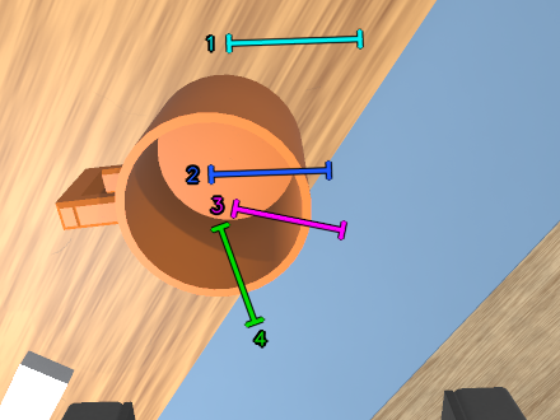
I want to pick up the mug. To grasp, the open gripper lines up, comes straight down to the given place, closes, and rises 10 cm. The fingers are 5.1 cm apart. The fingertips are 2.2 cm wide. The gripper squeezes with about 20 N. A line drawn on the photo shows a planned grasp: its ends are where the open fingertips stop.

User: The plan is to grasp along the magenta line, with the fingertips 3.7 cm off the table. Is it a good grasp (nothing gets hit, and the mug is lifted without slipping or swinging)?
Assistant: Yes.
